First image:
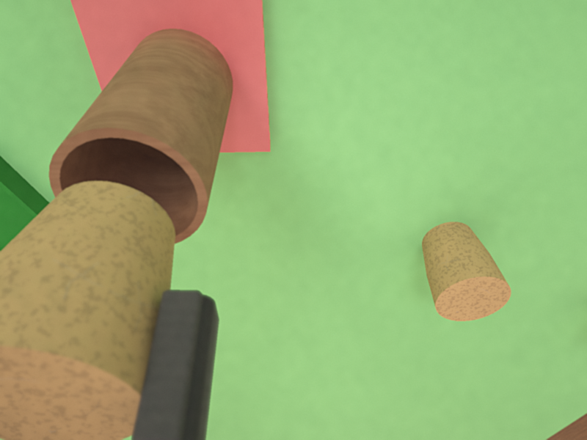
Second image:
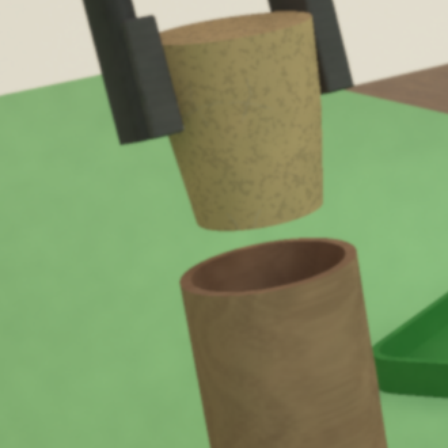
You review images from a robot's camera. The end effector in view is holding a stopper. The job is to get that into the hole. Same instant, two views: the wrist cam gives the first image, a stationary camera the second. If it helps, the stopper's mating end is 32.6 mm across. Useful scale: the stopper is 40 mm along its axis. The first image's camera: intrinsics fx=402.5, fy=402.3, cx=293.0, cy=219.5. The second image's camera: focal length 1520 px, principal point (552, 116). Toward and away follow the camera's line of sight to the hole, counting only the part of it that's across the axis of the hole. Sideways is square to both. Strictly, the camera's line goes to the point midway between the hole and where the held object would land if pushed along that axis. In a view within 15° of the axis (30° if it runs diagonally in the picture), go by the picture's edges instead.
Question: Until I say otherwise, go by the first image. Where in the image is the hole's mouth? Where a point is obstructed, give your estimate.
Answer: (130, 195)

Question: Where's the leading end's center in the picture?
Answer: (115, 228)

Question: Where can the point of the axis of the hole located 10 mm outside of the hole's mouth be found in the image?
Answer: (118, 222)

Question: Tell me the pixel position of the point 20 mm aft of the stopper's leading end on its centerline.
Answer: (82, 299)

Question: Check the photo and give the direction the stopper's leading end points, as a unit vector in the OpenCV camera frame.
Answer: [-0.02, -0.66, 0.75]

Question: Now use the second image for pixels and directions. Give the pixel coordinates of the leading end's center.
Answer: (260, 211)

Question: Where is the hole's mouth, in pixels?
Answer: (268, 265)

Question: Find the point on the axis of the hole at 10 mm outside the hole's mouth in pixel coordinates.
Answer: (261, 221)

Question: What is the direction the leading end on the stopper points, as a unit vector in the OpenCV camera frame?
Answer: [0.12, 0.97, 0.22]

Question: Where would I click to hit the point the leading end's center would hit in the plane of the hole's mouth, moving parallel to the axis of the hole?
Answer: (269, 264)

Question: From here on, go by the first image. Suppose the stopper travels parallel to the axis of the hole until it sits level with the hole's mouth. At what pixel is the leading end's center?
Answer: (130, 195)

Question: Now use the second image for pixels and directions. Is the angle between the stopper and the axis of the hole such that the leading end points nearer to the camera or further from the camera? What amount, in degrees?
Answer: 0°

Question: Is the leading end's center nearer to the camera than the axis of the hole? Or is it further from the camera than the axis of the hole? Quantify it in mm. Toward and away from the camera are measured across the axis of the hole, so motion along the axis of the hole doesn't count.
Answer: 0.1 mm further

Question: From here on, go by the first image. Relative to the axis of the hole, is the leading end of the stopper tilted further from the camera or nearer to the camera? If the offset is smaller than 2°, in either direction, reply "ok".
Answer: ok
